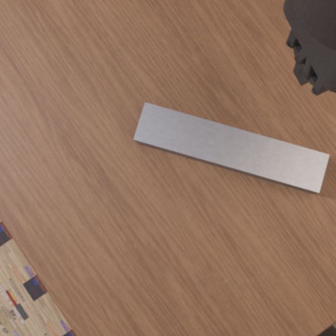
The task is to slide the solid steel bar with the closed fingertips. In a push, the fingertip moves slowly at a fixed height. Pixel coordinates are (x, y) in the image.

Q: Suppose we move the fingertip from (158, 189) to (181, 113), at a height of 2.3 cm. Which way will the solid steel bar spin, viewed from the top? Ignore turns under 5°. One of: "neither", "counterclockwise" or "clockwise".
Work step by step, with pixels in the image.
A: In the image, it goes mostly up.
The center of mass is at (230, 149).
The push's line passes left of the center of mass.
Pushing up, left of the center of mass, turns it clockwise.
Answer: clockwise
